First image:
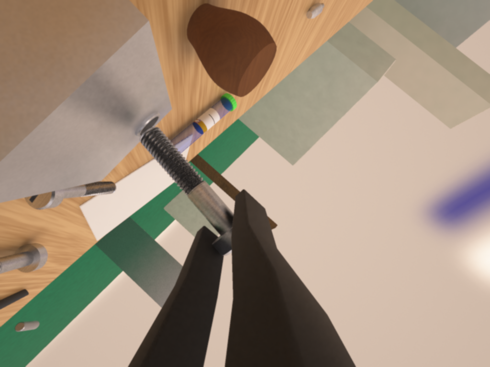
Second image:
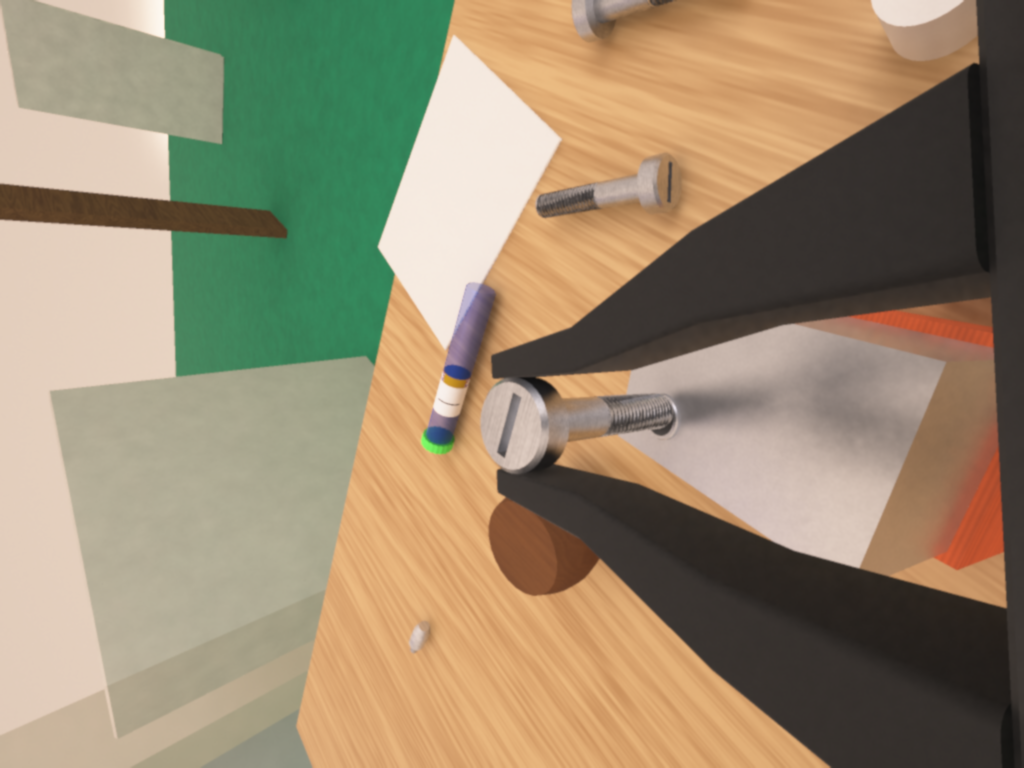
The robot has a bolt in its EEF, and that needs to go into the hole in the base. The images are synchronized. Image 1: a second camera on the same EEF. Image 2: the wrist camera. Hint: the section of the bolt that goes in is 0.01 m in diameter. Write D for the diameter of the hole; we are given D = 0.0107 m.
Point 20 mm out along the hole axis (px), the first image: (186, 158)

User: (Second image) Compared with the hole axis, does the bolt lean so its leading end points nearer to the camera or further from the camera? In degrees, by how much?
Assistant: Further, 17.3 degrees

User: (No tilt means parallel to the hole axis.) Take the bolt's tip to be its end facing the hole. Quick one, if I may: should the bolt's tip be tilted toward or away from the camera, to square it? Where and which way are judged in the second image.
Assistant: Toward

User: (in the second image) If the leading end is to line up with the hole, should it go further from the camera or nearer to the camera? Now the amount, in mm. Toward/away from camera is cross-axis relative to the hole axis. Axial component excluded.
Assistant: Further, 2.4 mm

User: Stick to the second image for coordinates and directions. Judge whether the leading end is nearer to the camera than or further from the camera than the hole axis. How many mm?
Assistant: Nearer, 2.4 mm

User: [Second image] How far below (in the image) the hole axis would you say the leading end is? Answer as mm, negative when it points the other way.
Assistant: -1.8

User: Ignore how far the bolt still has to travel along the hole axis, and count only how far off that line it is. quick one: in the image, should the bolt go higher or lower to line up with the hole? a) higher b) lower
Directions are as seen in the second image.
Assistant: b
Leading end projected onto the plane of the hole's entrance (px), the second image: (664, 410)
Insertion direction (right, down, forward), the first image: [-0.71, -0.67, -0.24]
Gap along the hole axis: 2.6 mm
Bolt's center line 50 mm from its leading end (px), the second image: (535, 423)
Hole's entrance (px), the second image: (659, 417)
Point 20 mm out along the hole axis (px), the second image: (602, 422)
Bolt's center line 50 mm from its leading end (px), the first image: (228, 226)
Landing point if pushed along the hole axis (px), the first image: (144, 130)
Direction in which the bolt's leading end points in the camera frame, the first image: [-0.66, -0.75, 0.04]
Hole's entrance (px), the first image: (149, 125)
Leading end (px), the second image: (657, 410)
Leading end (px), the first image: (149, 134)

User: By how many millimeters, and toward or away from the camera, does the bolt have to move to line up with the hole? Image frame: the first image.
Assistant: 1.3 mm away from the camera.

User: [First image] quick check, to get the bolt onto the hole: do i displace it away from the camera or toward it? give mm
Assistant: away from the camera, 1.3 mm
